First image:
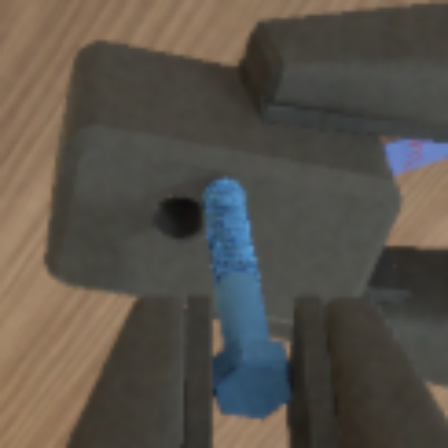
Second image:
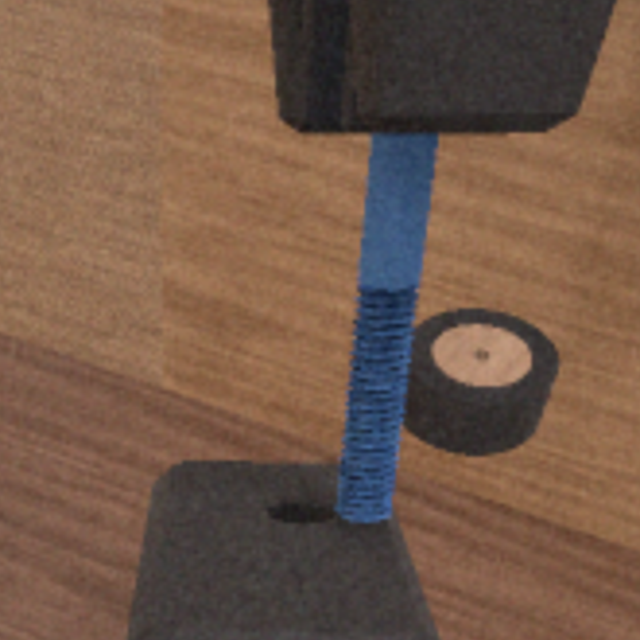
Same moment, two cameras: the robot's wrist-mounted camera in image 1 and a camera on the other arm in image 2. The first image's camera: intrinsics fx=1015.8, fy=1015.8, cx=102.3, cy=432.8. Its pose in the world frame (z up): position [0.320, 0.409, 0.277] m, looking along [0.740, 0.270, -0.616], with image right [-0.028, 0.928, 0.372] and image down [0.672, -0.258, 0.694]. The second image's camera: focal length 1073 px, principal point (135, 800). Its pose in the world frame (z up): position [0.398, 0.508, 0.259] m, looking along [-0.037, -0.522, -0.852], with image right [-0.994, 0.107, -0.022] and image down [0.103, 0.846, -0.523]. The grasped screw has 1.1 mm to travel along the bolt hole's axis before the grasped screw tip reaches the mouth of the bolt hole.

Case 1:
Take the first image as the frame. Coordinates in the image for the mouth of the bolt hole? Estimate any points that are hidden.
(179, 219)
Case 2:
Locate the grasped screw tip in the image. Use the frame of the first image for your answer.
(223, 195)
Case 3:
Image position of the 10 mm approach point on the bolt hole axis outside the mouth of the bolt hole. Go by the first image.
(183, 278)
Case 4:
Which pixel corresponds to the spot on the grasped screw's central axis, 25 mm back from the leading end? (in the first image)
(249, 365)
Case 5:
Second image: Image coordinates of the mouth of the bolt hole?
(299, 510)
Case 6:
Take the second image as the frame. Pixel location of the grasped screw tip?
(363, 512)
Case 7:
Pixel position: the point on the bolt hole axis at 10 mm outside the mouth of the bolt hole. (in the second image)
(312, 368)
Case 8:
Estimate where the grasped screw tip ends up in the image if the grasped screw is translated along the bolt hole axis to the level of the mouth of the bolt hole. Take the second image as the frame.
(361, 527)
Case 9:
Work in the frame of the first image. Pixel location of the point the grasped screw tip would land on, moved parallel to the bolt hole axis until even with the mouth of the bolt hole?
(222, 189)
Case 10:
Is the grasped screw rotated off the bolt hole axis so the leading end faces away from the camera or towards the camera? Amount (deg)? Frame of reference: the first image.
towards, 1°
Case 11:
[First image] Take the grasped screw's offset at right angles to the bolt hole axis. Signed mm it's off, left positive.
-4 mm
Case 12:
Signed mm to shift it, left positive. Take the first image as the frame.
4 mm
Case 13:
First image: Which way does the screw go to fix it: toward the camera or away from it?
Away from the camera, 3 mm.
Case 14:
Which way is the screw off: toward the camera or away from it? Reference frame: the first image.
Toward the camera, 3 mm.
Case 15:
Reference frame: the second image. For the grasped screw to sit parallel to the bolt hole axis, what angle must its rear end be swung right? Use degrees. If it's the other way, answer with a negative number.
1
